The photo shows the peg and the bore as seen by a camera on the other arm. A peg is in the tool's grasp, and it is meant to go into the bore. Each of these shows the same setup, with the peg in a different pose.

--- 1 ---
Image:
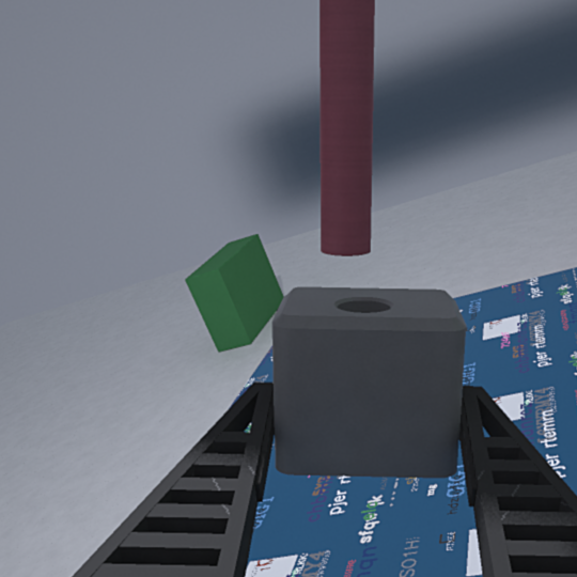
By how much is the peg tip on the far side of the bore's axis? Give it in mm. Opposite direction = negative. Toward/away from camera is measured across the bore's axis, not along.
-1.8
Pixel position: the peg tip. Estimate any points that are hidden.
[345, 251]
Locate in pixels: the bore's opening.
[363, 304]
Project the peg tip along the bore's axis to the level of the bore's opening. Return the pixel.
[345, 306]
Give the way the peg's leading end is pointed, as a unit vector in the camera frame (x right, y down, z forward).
[-0.01, 0.95, 0.30]

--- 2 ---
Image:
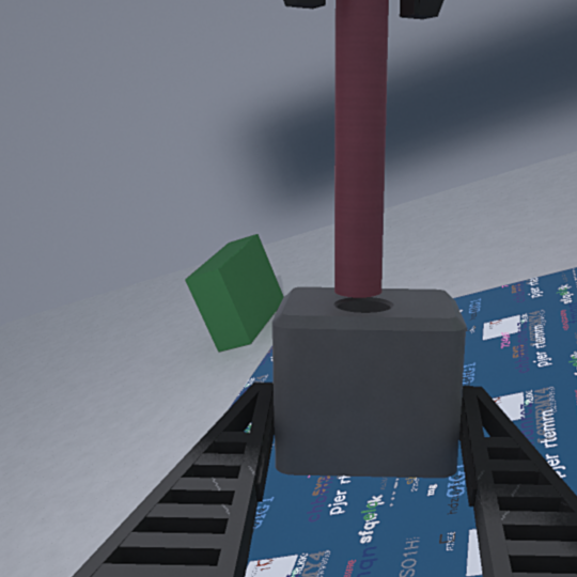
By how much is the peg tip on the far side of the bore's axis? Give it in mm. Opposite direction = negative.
2.5
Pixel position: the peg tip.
[358, 291]
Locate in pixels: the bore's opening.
[363, 304]
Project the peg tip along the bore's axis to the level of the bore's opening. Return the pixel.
[357, 301]
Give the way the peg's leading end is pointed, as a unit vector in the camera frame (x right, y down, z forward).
[-0.02, 0.96, 0.29]

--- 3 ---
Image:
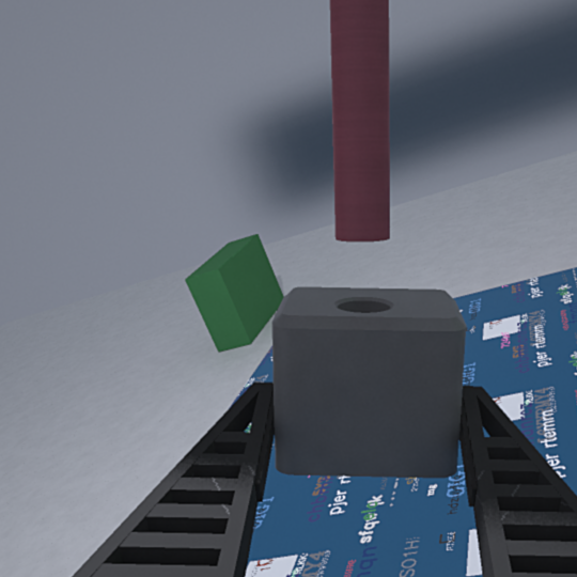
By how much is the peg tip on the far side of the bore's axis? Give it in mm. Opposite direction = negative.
-13.2
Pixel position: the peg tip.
[362, 238]
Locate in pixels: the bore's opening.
[363, 304]
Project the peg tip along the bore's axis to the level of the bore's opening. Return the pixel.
[361, 322]
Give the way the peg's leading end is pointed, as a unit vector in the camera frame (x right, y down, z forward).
[0.01, 0.97, 0.24]

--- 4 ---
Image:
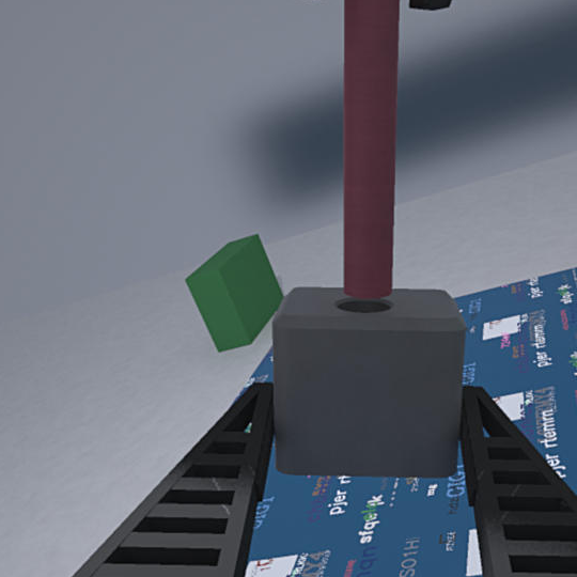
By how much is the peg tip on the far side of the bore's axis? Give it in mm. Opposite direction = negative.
-1.4
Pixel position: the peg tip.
[367, 291]
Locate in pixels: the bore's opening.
[363, 304]
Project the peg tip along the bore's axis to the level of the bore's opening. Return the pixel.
[367, 306]
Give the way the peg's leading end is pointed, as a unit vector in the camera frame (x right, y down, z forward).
[-0.01, 0.95, 0.32]

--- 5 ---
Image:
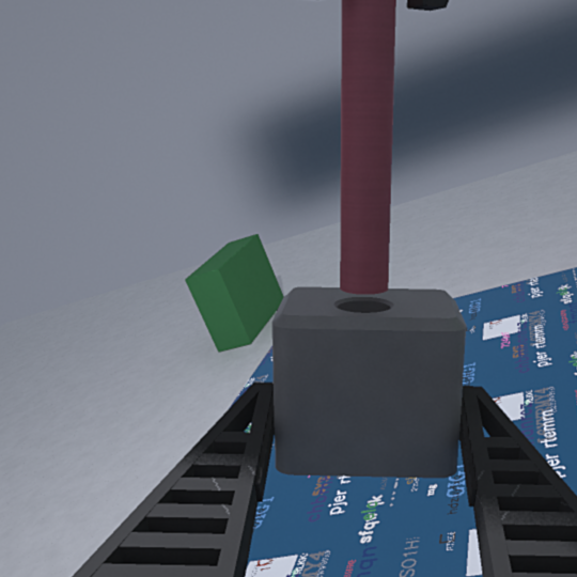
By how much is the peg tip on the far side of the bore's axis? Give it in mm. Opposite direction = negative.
0.0
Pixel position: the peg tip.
[364, 288]
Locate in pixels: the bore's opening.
[363, 304]
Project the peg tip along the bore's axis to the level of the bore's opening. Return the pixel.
[363, 304]
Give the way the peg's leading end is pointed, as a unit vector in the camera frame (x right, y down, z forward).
[-0.02, 0.96, 0.29]

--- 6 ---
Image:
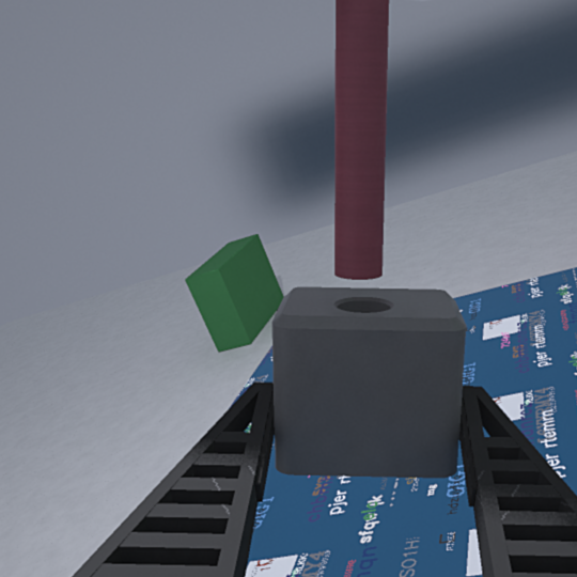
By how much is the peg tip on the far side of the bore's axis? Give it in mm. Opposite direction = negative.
2.2
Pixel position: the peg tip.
[358, 274]
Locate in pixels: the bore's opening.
[363, 304]
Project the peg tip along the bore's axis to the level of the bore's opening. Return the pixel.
[358, 301]
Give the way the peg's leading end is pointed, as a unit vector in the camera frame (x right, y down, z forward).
[-0.02, 0.96, 0.29]

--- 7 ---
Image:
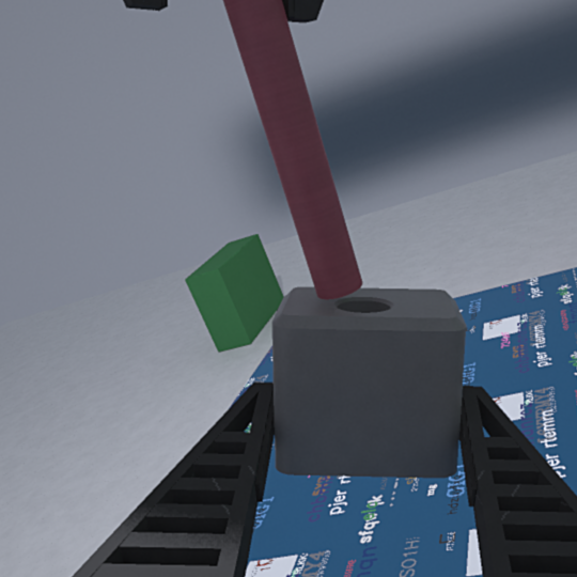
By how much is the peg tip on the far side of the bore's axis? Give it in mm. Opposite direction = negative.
2.8
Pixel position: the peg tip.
[340, 288]
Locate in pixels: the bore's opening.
[363, 304]
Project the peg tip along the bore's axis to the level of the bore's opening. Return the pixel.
[339, 300]
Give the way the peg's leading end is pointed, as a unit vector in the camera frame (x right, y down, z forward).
[0.26, 0.88, 0.39]
